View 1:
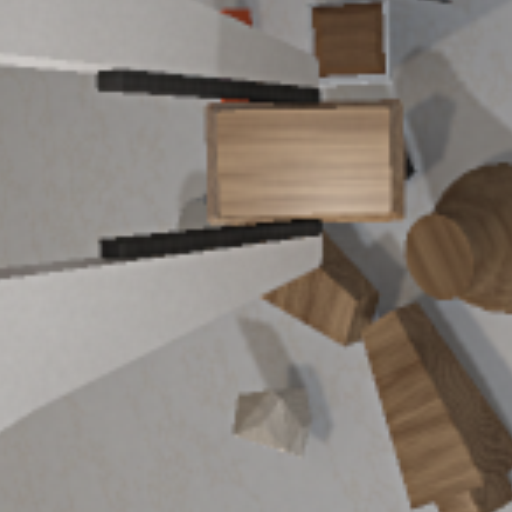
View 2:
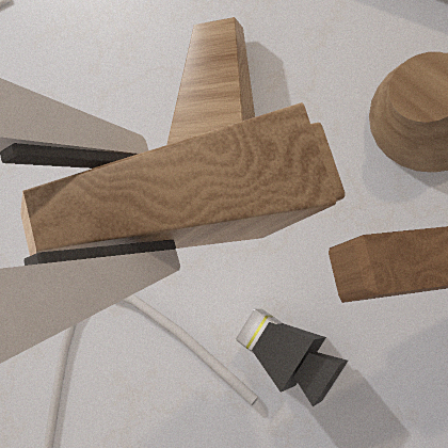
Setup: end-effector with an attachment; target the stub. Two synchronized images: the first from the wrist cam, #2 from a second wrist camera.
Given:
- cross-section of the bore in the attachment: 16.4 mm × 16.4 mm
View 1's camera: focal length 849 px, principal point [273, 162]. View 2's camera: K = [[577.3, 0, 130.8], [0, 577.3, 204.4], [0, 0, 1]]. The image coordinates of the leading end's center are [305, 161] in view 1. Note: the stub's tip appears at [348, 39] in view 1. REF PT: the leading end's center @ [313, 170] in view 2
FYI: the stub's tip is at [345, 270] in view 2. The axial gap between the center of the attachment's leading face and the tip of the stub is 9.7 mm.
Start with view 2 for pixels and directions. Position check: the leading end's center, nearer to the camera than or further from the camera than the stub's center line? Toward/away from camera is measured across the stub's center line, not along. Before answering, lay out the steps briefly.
Leading end at [313, 170], stub at [345, 270]
Gap along the axis ≈ 9.7 mm
Pushed straight on, it lands at [346, 168]
Its miss has a component of 11.9 px nearer to the camera
Scale that way ≈ 2.44 px/mm
Offset = 11.9 / 2.44 = 4.9 mm
So: nearer
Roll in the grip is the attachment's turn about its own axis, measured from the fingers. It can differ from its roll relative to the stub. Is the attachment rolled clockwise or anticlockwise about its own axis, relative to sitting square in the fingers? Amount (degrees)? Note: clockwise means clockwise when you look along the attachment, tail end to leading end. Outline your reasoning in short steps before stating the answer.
Across its leading end, its midline runs from [301, 134] to [325, 207]
Square in the fingers, that would run from [301, 134] to [325, 207]
So it's rolled about 0°
So: 0°
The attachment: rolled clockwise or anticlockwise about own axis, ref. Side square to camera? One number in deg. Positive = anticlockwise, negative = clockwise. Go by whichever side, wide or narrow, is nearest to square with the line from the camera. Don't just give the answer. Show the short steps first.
Across its leading end, its midline runs from [301, 134] to [325, 207]
Square to the camera, that would run from [305, 132] to [321, 208]
So it's rolled about 11° anticlockwise
So: 11
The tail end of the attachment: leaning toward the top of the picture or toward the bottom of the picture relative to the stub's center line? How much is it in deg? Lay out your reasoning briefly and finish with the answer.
Leading end at [313, 170]
50 mm back along its center line: [125, 210]
If it were straight, that would be at [122, 181]
The difference has a component of 27.8 px toward the bottom of the picture
At about 4.35 px/mm, that's 27.8 / 4.35 = 6.4 mm
Its tail end leans asin(6.4 / 50) = 7° that way, so its leading end points toward the top of the picture
So: 7° down
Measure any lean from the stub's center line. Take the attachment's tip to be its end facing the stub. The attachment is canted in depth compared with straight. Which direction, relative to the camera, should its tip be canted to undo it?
Away from the camera
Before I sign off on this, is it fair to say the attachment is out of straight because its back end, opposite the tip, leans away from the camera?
Yes
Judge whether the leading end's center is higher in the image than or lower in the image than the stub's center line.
higher
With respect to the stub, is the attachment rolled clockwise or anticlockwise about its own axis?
clockwise
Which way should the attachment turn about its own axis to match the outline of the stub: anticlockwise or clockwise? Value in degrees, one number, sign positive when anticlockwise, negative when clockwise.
2
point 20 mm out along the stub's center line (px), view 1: [348, 37]
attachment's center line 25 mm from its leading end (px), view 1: [304, 161]
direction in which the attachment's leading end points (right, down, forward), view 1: [0.04, 0.00, 1.00]
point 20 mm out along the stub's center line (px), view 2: [278, 278]
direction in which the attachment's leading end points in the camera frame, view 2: [0.95, -0.20, 0.26]
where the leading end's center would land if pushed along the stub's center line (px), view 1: [307, 156]
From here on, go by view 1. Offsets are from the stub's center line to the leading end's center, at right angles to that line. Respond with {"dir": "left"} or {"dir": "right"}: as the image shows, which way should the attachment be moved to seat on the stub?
{"dir": "right"}
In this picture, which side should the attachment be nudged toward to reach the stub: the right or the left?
It should be nudged toward the right.
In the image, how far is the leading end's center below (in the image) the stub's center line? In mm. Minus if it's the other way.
25.3
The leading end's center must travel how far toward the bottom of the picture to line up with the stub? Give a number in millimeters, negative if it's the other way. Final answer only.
-25.3
